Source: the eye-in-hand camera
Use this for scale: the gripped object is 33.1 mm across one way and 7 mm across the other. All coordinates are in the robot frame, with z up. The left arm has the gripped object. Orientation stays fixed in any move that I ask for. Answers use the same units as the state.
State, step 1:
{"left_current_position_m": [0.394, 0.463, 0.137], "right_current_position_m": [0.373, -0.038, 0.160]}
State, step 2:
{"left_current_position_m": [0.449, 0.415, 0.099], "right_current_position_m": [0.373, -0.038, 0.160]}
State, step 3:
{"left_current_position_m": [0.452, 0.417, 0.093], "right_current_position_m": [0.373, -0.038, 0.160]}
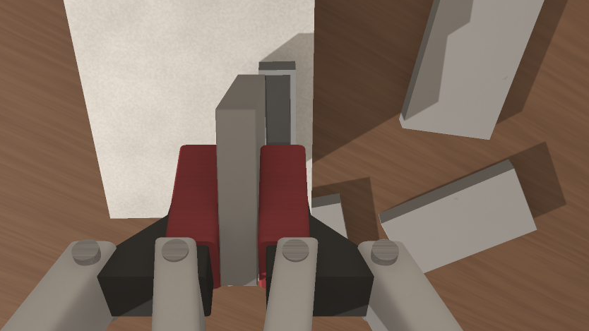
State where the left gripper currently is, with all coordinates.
[0.452, 0.417, 0.093]
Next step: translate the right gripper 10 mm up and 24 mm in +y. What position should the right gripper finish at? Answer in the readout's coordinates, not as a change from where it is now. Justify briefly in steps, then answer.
Now at [0.373, -0.038, 0.160]
Move by [0.000, 0.024, 0.010]
x: 0.373 + 0.000 = 0.373
y: -0.038 + 0.024 = -0.014
z: 0.160 + 0.010 = 0.170
So: [0.373, -0.014, 0.170]
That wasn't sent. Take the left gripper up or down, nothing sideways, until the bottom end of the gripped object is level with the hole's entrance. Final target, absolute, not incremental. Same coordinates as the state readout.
[0.452, 0.417, 0.072]
